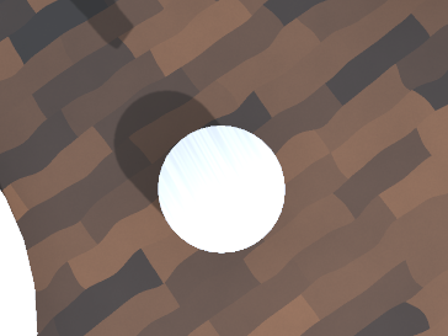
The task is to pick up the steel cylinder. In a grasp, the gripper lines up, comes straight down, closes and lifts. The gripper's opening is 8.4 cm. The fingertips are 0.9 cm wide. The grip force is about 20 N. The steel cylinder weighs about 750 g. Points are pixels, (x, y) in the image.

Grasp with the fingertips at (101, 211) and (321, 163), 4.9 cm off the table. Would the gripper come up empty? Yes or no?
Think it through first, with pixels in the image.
Way in: clear.
The fingers overlap it by 1.0 cm from their tips.
Width at the pads: 4.5 cm
Once gripped, the pads press on it head-on.
Weight: about 750 g
Center of mass: (216, 191), 0.1 cm horizontally from the middle of where it's gripped
The pads can hold that.
Answer: No
